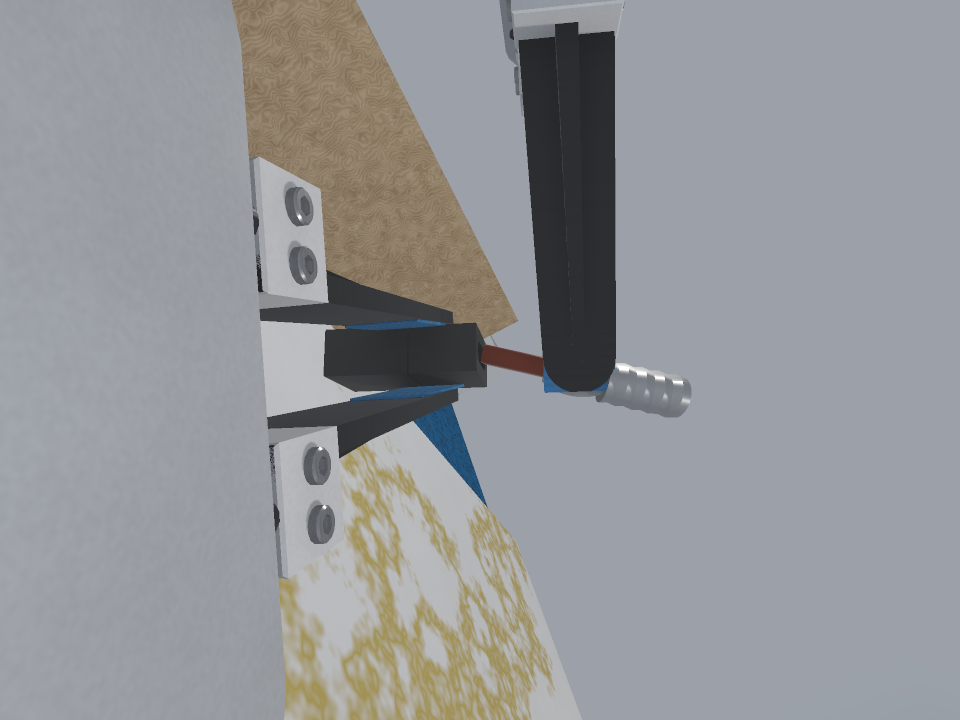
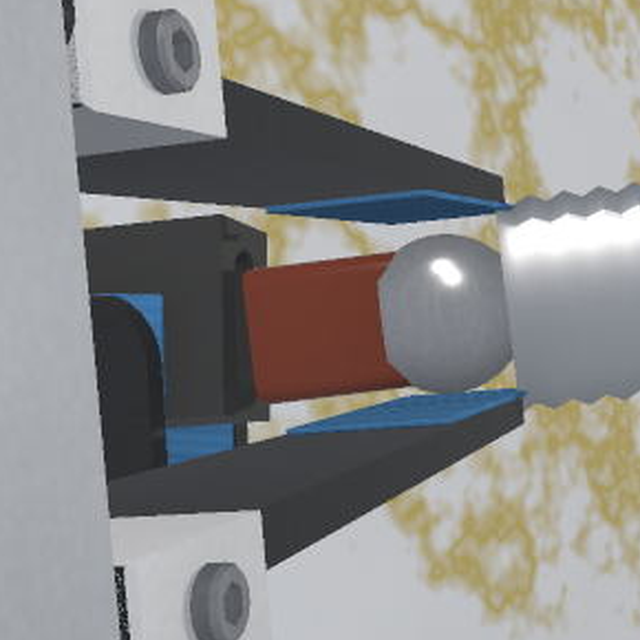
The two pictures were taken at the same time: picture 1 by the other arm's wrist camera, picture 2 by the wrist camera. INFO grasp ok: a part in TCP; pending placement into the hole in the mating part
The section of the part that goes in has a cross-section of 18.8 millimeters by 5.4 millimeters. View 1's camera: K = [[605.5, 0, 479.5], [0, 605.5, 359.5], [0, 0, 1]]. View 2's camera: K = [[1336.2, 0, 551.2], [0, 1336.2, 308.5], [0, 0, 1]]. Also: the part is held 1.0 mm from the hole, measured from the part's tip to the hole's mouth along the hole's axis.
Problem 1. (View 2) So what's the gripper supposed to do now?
Swing the part's back end 2° toward the bottom of the picture and 15° nearer to the camera, pivoting on its tip. Twist it 10° clockwise, as seen from its back end. Move the part 2.5 mm toward the top of the picture and 0.5 mm further from the camera. Then slide it straight in.
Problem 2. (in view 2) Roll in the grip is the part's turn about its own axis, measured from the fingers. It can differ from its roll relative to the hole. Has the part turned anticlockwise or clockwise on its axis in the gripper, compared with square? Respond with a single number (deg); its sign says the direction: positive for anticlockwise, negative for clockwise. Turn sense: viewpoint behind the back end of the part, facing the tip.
0
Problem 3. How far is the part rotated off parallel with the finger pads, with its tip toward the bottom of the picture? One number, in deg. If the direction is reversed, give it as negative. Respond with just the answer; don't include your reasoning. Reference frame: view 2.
2
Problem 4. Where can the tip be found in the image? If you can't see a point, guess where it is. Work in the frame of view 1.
(484, 354)
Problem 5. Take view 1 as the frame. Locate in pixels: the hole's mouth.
(481, 356)
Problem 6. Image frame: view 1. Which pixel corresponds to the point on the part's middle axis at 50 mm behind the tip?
(654, 392)
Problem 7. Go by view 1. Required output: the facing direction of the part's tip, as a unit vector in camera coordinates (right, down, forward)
[-0.97, -0.22, 0.09]
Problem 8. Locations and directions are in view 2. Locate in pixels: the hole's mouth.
(246, 319)
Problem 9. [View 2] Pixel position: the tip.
(253, 337)
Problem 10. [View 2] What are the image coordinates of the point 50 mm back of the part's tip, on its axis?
(614, 293)
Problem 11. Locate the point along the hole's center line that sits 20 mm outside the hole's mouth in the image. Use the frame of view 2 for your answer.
(382, 307)
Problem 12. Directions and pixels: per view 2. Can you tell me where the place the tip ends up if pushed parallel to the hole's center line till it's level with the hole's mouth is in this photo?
(246, 338)
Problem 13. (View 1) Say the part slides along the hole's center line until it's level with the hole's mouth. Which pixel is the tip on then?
(480, 354)
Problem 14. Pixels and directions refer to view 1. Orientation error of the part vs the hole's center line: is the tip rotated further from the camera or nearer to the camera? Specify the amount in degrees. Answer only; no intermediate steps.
Nearer, 1°
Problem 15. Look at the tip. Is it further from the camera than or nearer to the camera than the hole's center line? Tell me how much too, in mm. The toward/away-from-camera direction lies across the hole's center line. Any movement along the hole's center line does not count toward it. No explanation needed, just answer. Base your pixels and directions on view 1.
Nearer, 2.5 mm
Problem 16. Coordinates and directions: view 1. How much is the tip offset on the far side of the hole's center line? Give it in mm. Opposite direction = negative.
-2.5
